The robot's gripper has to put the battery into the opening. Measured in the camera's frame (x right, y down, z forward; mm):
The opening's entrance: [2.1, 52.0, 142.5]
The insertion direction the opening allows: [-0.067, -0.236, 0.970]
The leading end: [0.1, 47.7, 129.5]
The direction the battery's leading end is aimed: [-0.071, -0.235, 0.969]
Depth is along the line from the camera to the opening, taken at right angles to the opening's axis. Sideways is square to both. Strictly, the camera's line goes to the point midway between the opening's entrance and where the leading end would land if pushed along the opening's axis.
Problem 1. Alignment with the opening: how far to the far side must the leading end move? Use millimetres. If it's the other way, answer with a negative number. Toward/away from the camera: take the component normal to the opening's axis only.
7.5

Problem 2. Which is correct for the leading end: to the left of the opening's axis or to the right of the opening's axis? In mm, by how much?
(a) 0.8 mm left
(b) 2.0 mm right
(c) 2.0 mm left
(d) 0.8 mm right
c

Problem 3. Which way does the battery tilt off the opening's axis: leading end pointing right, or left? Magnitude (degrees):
0°
